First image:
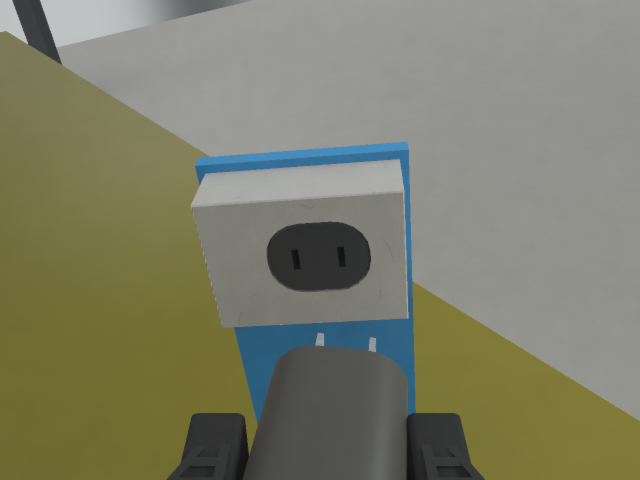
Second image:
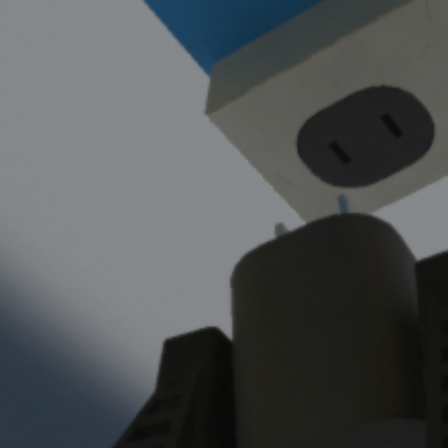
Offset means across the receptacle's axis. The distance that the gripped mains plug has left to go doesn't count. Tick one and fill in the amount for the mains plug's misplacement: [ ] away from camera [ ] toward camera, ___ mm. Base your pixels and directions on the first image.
Away from camera, 6.8 mm

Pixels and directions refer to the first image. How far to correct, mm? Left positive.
8.4 mm

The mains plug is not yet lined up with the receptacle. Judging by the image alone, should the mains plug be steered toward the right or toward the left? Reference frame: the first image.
Toward the left

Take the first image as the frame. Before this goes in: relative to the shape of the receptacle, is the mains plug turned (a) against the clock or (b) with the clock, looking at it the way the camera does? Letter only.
b

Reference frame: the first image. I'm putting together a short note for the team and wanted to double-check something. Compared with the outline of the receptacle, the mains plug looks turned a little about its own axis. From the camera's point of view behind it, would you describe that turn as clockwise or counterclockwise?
Clockwise

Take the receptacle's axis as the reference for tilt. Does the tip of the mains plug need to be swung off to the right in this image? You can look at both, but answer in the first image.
No.

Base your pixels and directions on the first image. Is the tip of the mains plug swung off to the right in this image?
Yes.
